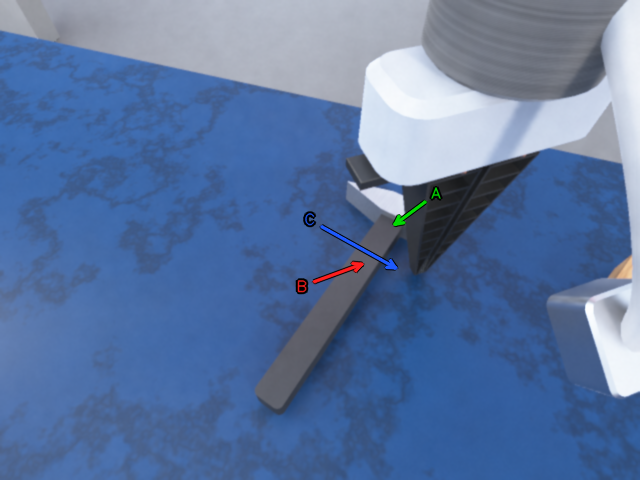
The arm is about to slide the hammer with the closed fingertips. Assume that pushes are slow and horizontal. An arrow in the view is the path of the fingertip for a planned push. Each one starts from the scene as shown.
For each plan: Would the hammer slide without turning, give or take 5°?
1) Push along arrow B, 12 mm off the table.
No.
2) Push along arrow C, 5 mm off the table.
No.
